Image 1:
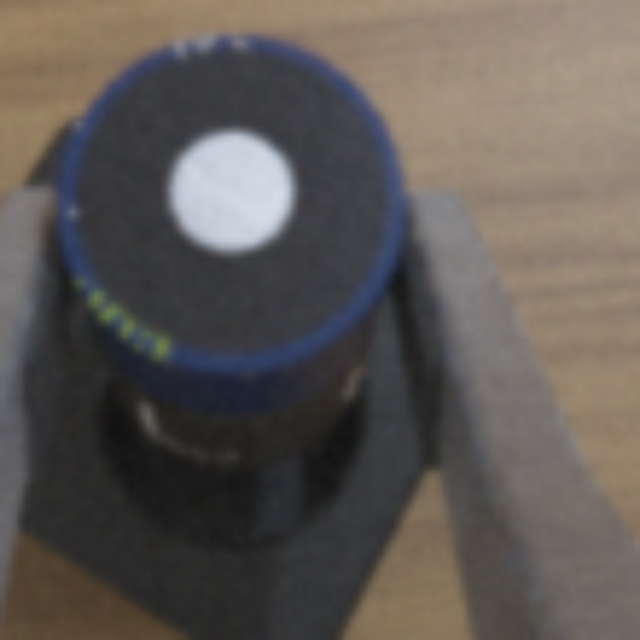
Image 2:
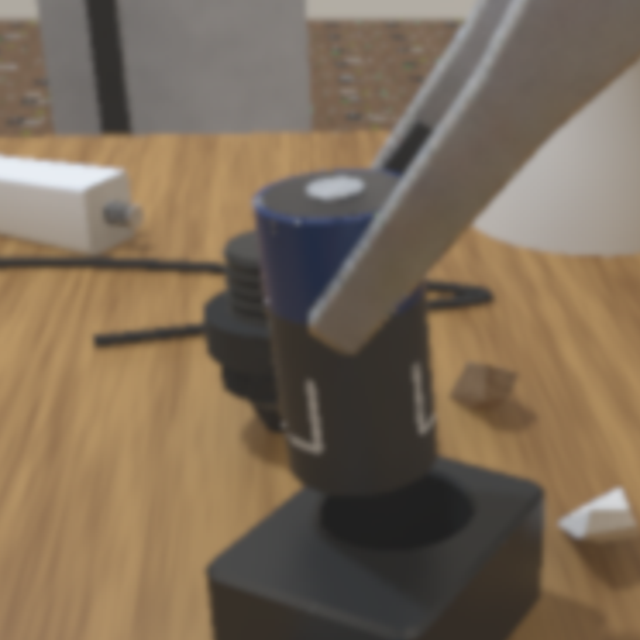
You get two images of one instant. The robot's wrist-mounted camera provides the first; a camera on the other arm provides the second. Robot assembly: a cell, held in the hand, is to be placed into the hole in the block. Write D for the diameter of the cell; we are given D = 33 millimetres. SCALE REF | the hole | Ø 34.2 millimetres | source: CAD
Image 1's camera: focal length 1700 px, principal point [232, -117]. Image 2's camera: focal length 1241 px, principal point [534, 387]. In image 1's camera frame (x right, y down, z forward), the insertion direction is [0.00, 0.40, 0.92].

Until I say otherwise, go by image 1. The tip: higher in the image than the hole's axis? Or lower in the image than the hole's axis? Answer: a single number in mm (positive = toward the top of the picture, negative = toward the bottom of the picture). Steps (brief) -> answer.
Tip at [234, 336], hole at [232, 403]
Gap along the axis ≈ 12.4 mm
Pushed straight in, it lands at [234, 350]
Its miss has a component of 52.8 px toward the top of the picture
Scale that way ≈ 7.82 px/mm
Offset = 52.8 / 7.82 = 6.8 mm
Answer: 6.8

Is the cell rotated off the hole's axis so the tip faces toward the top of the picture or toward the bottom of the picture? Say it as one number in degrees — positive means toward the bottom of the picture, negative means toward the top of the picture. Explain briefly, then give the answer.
Tip at [234, 336]
50 mm back along its center line: [232, 226]
If it were straight, that would be at [235, 258]
The difference has a component of 31.8 px toward the top of the picture
At about 10.05 px/mm, that's 31.8 / 10.05 = 3.2 mm
Its top leans asin(3.2 / 50) = 4° that way, so its tip points toward the bottom of the picture
Answer: 4
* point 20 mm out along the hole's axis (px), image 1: [232, 383]
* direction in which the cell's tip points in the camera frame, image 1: [0.01, 0.46, 0.89]
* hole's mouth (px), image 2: [395, 505]
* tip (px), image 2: [364, 457]
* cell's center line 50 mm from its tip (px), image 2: [341, 244]
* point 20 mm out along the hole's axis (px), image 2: [394, 427]
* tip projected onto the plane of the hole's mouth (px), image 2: [365, 505]
